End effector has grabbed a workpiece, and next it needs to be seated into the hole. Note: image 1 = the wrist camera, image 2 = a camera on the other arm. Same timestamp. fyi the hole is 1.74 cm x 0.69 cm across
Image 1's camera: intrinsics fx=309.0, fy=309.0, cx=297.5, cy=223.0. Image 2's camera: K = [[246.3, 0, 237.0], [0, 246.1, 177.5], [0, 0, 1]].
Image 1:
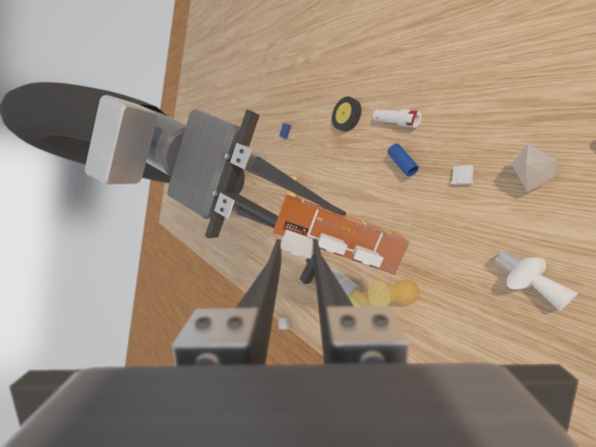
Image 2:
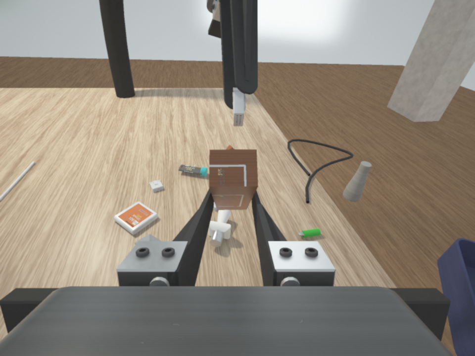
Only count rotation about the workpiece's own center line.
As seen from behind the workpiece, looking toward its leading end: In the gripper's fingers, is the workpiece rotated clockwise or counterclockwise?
Clockwise
